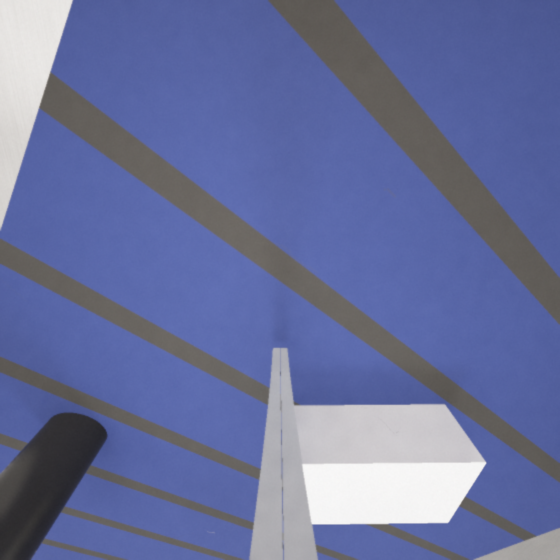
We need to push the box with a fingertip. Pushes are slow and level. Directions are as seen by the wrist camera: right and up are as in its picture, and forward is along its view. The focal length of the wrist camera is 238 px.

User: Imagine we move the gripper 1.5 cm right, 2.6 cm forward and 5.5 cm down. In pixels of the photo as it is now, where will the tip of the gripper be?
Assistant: (309, 444)

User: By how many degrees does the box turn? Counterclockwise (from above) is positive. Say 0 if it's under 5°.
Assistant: 24

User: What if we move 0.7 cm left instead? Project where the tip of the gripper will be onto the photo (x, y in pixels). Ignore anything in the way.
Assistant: (262, 355)

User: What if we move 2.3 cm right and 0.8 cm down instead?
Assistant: (334, 375)

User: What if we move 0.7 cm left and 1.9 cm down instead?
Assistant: (262, 400)
